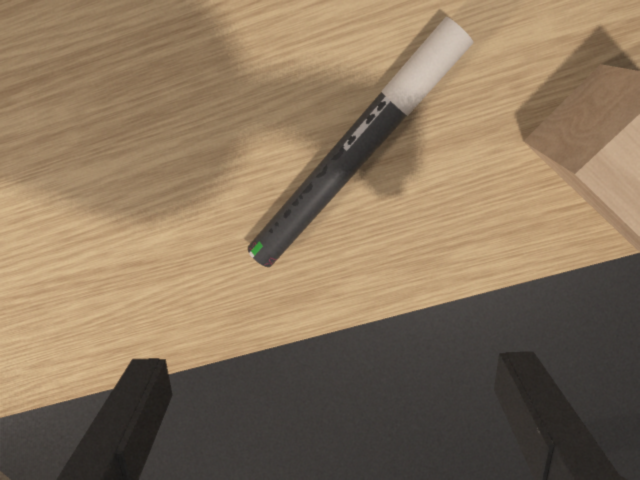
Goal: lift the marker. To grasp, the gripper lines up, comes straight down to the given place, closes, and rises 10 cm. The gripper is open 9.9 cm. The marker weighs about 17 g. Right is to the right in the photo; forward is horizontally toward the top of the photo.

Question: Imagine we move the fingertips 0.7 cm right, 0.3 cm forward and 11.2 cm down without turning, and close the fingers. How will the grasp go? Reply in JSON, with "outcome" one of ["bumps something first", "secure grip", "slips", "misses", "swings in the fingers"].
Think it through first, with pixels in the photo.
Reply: Open fingertips: (245, 227) and (441, 222)
Their height above the table: 0.6 cm
Way in: clear.
The fingers overlap it by 1.0 cm from their tips.
Width at the pads: 2.4 cm
Once gripped, the pads press on it head-on.
Weight: about 17 g
Center of mass: (350, 153), 5.0 cm horizontally from the middle of where it's gripped
The pads can hold that.
Answer: {"outcome": "secure grip"}

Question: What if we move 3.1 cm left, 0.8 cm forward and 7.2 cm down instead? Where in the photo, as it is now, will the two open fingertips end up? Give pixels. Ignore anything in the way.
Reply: (142, 252) and (373, 247)

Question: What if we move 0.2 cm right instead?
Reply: (176, 376) and (502, 371)

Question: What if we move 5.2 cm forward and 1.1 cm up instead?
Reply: (130, 234) and (542, 225)

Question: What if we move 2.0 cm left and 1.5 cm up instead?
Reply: (82, 411) and (439, 406)

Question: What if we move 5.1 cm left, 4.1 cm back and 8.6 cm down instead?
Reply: (126, 328) and (325, 324)

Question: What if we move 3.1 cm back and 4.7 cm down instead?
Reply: (210, 363) and (449, 358)
